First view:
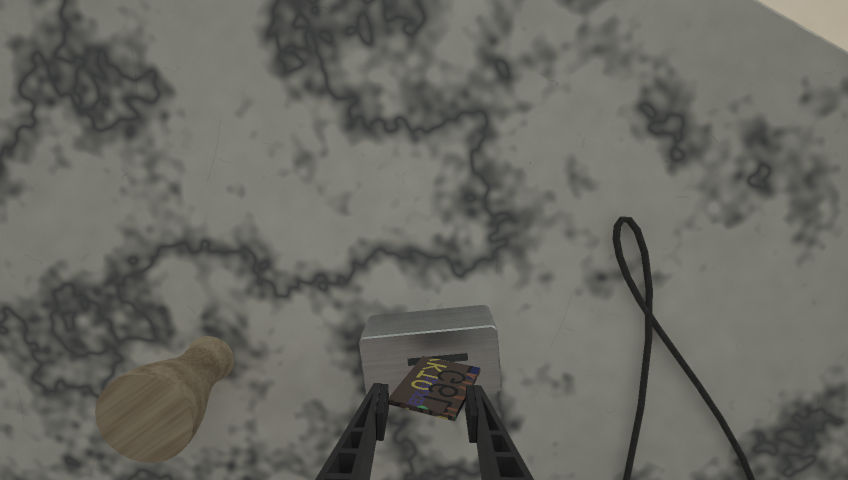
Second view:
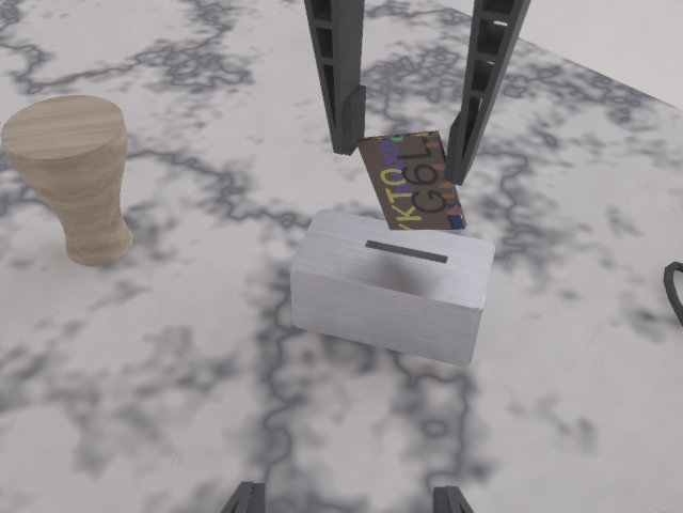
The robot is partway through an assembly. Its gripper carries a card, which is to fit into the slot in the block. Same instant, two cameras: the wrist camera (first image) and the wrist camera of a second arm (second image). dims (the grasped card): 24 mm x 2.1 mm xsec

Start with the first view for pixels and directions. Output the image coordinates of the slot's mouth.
(437, 359)
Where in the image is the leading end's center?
(450, 363)
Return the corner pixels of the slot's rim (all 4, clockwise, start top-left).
(407, 358), (467, 353), (468, 360), (408, 366)
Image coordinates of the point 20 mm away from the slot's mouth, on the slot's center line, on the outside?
(438, 384)
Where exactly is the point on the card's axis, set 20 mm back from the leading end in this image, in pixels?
(433, 390)
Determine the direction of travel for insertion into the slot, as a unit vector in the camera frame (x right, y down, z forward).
[0.02, -0.19, 0.98]
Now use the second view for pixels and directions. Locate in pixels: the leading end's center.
(427, 228)
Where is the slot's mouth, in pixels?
(406, 251)
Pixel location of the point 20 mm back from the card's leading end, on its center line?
(408, 172)
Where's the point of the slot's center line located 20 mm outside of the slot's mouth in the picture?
(411, 199)
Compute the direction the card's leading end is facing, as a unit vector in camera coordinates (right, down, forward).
[0.34, 0.75, 0.56]
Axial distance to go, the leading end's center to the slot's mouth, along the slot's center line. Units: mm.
9 mm
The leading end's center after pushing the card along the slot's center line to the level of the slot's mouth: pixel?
(424, 250)
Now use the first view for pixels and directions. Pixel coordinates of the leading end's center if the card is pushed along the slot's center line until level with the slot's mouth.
(450, 353)
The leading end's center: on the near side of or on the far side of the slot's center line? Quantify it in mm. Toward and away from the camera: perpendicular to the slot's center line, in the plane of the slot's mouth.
2 mm to the near side
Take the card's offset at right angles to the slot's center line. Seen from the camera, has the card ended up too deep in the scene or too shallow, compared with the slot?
Too shallow
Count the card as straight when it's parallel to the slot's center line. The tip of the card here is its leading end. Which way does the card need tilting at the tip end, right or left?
Left
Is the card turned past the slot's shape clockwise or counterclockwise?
clockwise
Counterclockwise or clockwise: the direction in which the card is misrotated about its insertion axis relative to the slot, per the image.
clockwise
